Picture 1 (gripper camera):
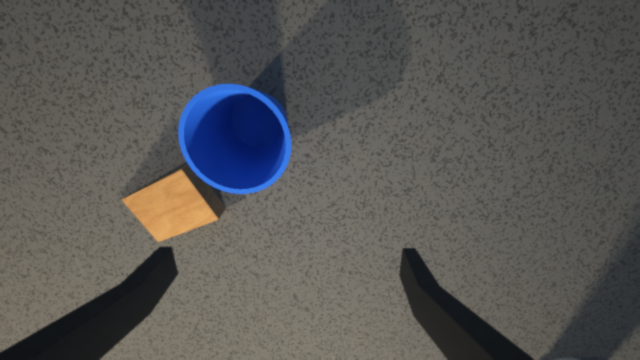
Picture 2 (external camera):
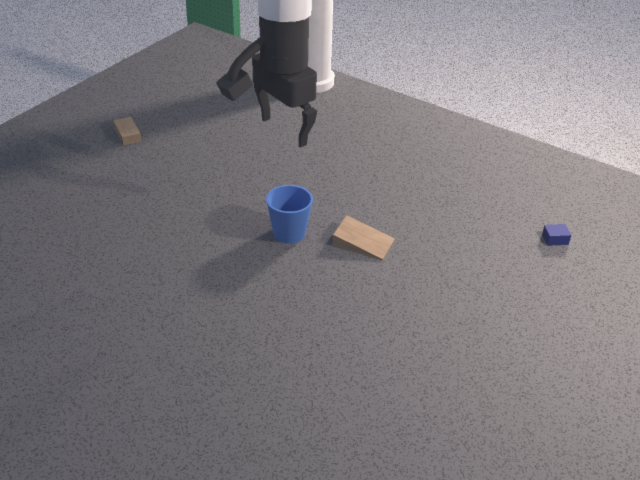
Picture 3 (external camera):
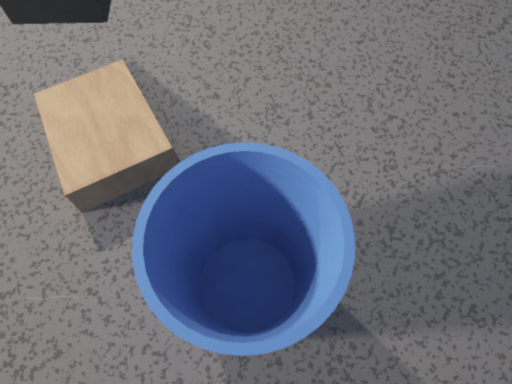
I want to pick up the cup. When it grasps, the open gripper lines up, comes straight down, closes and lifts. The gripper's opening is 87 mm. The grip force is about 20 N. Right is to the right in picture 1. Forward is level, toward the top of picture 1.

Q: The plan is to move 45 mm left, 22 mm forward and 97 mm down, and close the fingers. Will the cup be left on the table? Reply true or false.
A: false

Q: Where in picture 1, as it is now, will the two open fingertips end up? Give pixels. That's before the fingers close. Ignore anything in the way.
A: [172, 141] and [301, 141]

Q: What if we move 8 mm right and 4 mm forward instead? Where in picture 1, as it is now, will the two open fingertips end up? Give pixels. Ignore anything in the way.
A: [194, 251] and [423, 252]
